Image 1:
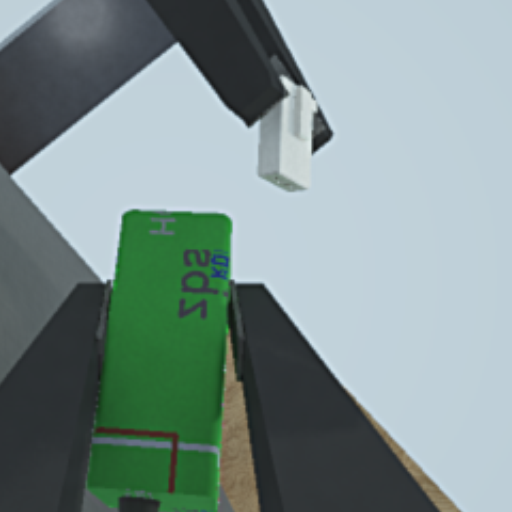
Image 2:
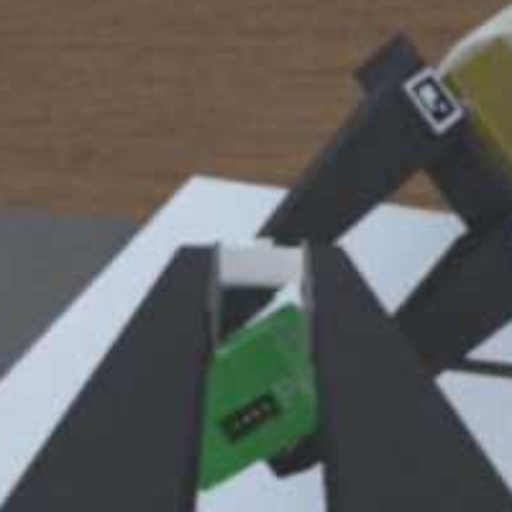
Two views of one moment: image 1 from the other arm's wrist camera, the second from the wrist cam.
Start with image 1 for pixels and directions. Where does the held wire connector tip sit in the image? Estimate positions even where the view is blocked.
(283, 183)

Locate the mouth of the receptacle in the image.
(166, 236)

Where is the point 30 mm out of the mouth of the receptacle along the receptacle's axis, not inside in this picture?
(179, 110)

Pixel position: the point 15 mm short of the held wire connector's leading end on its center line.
(287, 101)

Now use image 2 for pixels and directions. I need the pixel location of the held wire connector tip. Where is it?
(252, 272)

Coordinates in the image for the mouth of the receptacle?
(250, 418)

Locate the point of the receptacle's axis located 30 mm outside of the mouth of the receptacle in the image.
(217, 468)

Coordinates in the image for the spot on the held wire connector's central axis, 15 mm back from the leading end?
(260, 264)

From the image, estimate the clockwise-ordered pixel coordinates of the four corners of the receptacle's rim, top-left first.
(215, 422), (270, 389), (285, 413), (230, 446)

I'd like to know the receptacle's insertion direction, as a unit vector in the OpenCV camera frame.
[0.15, -0.01, 0.99]

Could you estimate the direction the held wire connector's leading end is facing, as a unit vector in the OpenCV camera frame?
[-0.08, 0.13, 0.99]

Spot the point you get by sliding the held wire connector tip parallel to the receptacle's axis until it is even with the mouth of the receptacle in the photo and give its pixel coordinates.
(255, 271)

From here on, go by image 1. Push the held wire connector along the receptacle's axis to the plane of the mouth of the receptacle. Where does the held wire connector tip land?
(283, 201)

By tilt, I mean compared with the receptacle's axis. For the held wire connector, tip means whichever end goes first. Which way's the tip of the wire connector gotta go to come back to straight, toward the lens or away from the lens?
Toward

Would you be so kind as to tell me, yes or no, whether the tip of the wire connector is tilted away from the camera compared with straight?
Yes

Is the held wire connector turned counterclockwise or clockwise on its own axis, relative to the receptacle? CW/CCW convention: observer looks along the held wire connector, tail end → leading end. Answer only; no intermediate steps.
clockwise

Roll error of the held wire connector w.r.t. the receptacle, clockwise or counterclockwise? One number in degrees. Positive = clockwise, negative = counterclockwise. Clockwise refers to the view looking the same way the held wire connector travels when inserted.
33

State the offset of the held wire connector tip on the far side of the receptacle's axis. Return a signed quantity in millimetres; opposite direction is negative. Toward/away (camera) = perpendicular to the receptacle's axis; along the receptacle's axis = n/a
-15.4
